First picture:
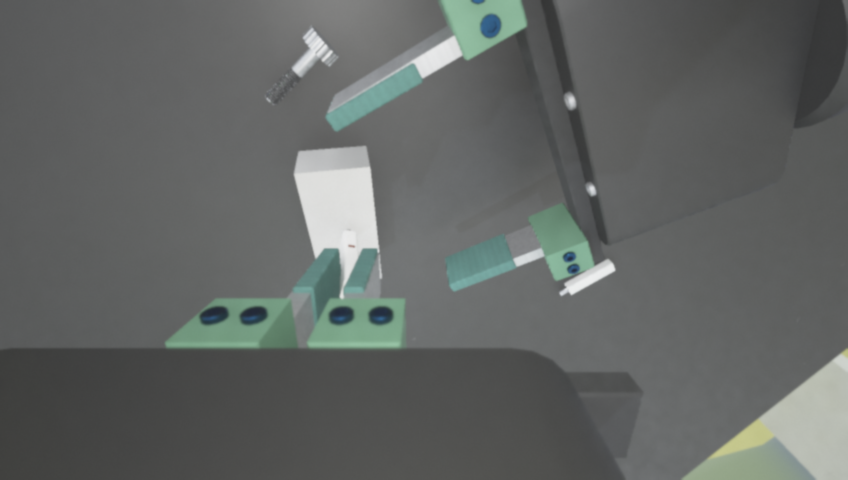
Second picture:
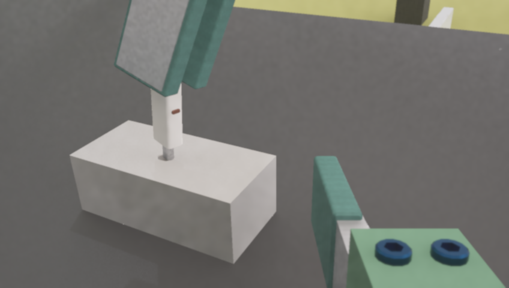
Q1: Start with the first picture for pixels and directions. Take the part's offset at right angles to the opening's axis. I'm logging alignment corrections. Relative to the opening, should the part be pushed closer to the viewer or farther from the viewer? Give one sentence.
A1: It should be pushed farther from the viewer.
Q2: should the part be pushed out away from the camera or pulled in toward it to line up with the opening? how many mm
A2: pushed out away from the camera, 1.3 mm
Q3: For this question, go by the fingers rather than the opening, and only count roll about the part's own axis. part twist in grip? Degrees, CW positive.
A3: +18°
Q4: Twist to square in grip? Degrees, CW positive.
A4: -18°
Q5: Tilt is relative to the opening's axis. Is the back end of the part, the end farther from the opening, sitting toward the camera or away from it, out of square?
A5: Toward the camera
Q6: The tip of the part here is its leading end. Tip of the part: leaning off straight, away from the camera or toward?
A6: Away
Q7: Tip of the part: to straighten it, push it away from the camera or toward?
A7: Toward
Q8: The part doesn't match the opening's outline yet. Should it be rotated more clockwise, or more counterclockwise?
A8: It should be rotated more counterclockwise.
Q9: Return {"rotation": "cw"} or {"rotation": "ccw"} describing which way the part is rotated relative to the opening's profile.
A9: {"rotation": "cw"}
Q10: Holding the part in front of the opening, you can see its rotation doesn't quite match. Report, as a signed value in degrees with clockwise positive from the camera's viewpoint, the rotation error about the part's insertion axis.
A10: +20 degrees
